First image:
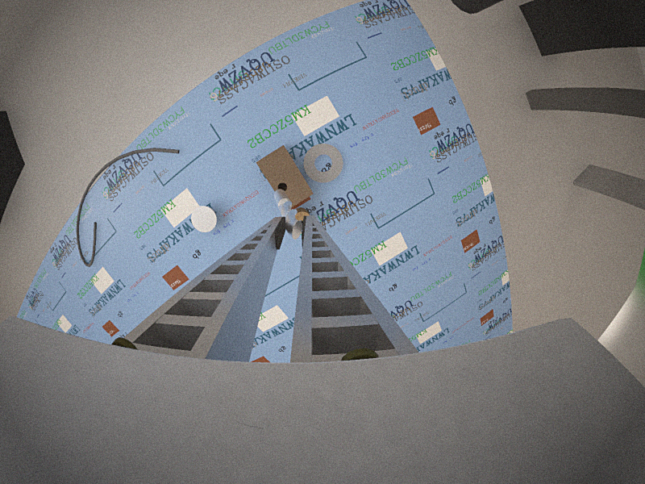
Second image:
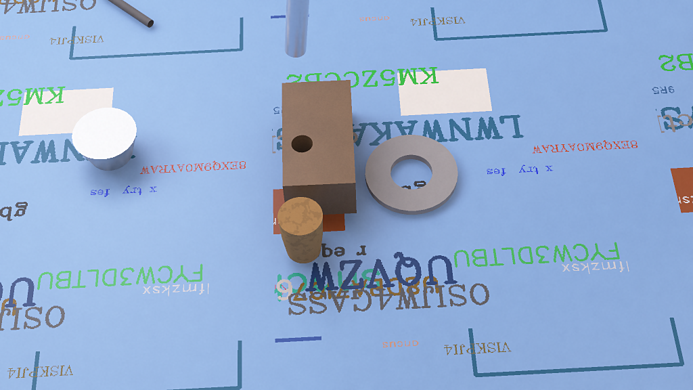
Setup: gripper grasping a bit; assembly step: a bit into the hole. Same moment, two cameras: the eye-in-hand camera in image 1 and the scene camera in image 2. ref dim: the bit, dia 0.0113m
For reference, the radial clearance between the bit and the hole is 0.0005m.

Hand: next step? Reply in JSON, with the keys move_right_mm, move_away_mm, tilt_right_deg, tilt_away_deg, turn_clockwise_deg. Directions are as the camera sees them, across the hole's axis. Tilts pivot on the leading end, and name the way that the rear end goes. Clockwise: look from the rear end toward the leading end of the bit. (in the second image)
{"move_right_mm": -1.2, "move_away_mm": -5.0, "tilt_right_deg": -5, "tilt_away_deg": 2, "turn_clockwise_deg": 0}
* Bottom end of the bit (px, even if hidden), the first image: [279, 194]
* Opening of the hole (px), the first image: [282, 187]
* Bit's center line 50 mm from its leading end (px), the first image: [284, 204]
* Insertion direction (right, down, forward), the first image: [-0.14, -0.36, 0.92]
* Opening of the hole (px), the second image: [302, 143]
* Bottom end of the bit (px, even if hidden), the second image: [295, 50]
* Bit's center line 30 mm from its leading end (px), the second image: [297, 12]
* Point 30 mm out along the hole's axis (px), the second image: [298, 111]
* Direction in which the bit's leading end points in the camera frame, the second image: [-0.07, 0.52, 0.85]
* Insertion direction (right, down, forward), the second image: [0.03, 0.55, 0.83]
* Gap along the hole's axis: 75.3 mm
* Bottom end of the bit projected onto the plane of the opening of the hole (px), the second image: [303, 136]
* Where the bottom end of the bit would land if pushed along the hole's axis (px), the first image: [280, 183]
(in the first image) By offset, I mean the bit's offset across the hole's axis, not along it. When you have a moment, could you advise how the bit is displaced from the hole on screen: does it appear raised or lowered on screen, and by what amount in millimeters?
Raised, 4.8 mm
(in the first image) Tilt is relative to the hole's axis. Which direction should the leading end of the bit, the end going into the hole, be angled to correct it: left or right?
right
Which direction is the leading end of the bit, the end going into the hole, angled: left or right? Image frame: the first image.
left
